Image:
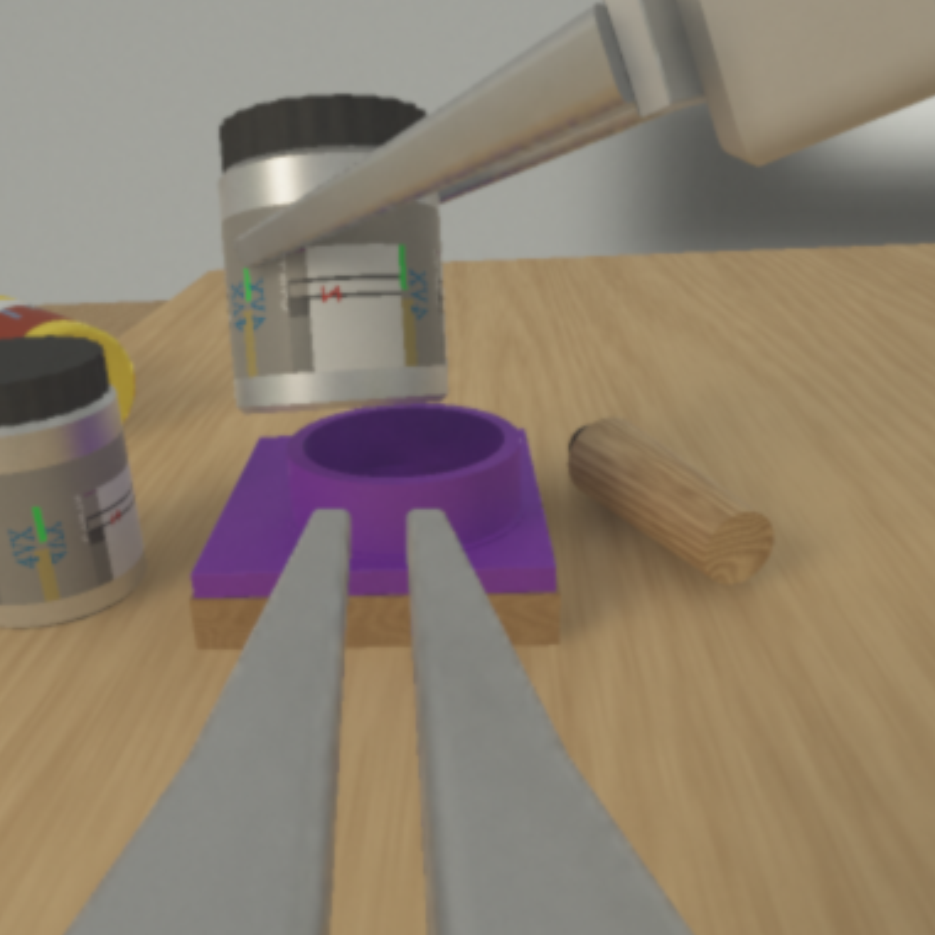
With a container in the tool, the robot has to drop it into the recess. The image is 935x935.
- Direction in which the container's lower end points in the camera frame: [0.06, 0.99, 0.15]
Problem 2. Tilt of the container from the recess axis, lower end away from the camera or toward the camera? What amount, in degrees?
Toward, 17°
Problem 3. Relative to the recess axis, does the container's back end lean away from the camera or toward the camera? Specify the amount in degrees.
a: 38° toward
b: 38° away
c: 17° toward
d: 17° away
d
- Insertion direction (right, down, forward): [0.05, 0.90, 0.43]
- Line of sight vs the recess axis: 70°
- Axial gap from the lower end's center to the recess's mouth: 15.2 mm
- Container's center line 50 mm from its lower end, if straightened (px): (329, 222)
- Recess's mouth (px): (403, 439)
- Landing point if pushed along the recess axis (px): (346, 458)
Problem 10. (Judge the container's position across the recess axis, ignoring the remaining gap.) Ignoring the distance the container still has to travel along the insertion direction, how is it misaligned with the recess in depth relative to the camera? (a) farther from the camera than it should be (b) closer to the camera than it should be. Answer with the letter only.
b
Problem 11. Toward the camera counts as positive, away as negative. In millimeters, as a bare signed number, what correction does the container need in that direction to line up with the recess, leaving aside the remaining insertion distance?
-13.1
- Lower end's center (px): (343, 407)
